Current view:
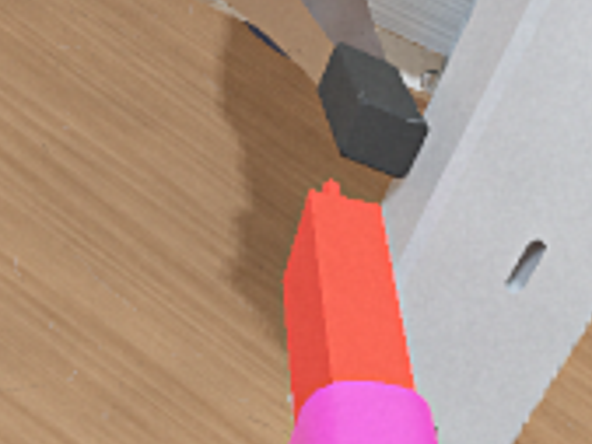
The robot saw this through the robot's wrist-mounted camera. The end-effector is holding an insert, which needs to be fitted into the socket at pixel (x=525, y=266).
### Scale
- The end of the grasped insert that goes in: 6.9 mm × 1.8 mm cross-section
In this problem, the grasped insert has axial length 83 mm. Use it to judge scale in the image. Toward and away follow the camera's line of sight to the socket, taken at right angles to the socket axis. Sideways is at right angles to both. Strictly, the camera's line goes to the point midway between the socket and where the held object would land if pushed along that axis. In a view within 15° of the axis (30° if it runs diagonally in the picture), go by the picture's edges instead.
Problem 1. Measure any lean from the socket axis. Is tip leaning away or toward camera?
toward
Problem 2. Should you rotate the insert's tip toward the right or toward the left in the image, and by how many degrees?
Toward the left, 7°
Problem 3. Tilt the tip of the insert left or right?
Left
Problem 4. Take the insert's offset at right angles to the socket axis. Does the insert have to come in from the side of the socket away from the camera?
No
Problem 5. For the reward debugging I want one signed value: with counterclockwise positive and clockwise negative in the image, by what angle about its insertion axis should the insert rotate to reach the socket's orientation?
-9°
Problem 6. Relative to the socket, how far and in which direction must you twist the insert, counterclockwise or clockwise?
Twist it 9° clockwise.
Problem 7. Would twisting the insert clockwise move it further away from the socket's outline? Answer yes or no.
No
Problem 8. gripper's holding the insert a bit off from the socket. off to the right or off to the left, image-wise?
to the left
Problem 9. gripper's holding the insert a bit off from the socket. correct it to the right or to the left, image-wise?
to the right
